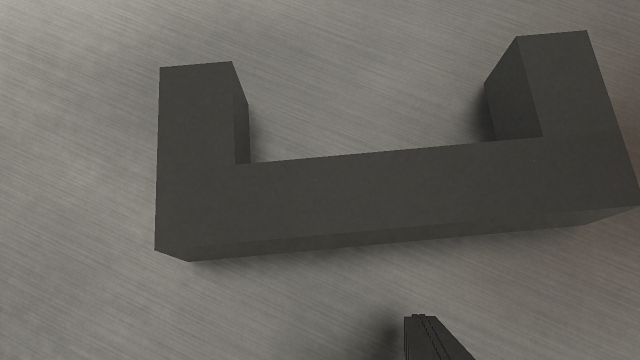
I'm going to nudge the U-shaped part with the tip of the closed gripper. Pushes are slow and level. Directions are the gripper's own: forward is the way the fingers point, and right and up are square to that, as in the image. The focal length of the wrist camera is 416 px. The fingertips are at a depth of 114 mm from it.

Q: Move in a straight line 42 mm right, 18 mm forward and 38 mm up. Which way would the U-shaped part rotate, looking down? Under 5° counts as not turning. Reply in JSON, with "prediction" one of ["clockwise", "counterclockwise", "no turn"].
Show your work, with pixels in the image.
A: The push goes from (417, 330) to (543, 178).
In the image, it goes mostly up.
The center of mass is at (384, 171). Projected to the push's height, it's at (386, 166).
The push's line passes right of the center of mass.
Pushing up, right of the center of mass, turns it counterclockwise.
Answer: {"prediction": "counterclockwise"}

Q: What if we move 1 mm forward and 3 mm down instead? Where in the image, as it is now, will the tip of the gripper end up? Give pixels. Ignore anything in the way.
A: (417, 338)

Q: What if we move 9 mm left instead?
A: (383, 330)
